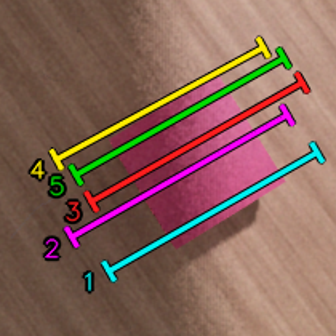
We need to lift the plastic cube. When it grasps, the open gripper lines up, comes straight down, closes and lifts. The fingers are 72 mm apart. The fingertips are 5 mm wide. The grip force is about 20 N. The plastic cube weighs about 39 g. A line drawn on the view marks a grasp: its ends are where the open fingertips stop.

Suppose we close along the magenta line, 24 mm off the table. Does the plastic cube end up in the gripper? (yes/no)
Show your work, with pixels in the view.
Open fingertips: (71, 237) and (287, 115)
Way in: clear.
The fingers overlap it by 11 mm from their tips.
Width at the pads: 34 mm
Once gripped, the pads press on it head-on.
Weight: about 39 g
Center of mass: (192, 165), 1 mm horizontally from the middle of where it's gripped
The pads can hold that.
Answer: yes
